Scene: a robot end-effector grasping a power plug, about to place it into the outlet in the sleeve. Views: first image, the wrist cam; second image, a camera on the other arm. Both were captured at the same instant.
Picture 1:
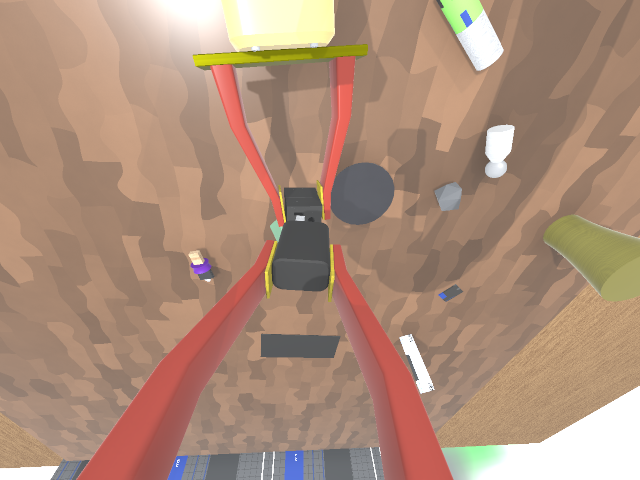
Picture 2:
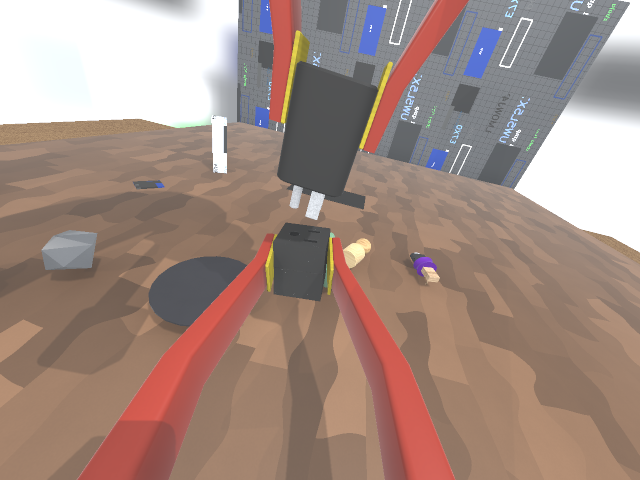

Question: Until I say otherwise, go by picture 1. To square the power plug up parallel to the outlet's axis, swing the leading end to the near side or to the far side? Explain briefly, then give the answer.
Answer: Leading end at [307, 224]
50 mm back along its center line: [302, 263]
If it were straight, that would be at [317, 266]
The difference has a component of 5.9 px to the near side
At about 1.2 px/mm, that's 5.9 / 1.2 = 4.9 mm
Its tail end leans asin(4.9 / 50) = 6° that way, so its leading end points to the far side
So: Near side
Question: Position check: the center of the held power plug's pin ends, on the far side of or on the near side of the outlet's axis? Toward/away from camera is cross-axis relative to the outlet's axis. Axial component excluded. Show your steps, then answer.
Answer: Picture 1: leading end at [307, 224], outlet at [304, 220]
Picture 2: leading end at [304, 210], outlet at [304, 234]
Let g be the gap along the axis, d the offset away from picture 1's camera, and s the offset to the right in picture 1
s ≈ 1.3 mm
In picture 1 it looks 3.2 mm out along the axis: 0.53 g + 0.85 d = 3.2
In picture 2 it looks 13.1 mm out along the axis: 0.89 g + 0.45 d - 0.04 s = 13.1
Solving: g = 18.8 mm, d = -8.0 mm
So: Near side
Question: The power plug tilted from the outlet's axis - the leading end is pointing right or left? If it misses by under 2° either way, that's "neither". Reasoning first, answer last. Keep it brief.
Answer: Leading end at [307, 224]
50 mm back along its center line: [302, 263]
If it were straight, that would be at [317, 266]
The difference has a component of 14.4 px left
At about 1.63 px/mm, that's 14.4 / 1.63 = 8.8 mm
Its tail end leans asin(8.8 / 50) = 10° that way, so its leading end points right
So: Right
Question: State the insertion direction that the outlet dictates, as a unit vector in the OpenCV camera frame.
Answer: [-0.18, -0.59, 0.79]
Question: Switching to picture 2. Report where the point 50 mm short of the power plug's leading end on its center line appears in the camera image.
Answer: [331, 108]
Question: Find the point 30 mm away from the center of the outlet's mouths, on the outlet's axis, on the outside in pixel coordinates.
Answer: [306, 185]
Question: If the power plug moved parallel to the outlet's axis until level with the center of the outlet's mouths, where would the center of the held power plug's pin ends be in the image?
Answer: [302, 240]
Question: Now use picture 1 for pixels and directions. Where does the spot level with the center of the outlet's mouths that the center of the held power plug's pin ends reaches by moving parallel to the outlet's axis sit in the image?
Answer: [303, 212]
